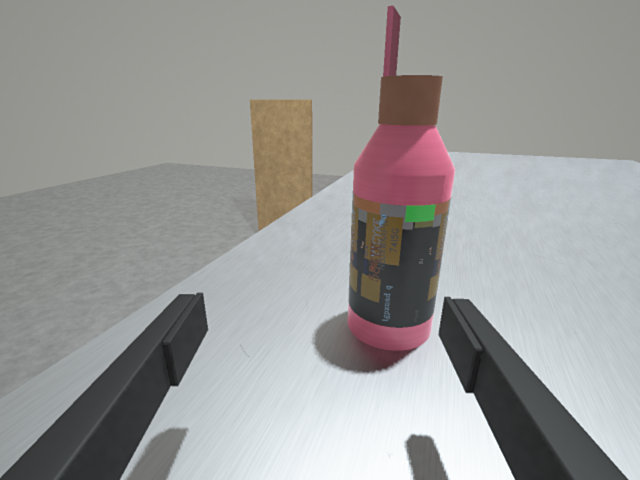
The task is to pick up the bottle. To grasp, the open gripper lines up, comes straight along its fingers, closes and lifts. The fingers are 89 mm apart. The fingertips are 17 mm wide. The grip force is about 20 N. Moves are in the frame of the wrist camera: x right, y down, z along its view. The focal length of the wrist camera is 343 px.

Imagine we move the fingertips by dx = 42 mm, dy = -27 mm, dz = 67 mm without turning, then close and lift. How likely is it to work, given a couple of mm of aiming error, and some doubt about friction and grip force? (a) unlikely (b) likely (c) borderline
b

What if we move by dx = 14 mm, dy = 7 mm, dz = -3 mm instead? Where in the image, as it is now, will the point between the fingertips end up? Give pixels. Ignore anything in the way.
[359, 334]

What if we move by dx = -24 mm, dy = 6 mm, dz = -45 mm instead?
[229, 376]
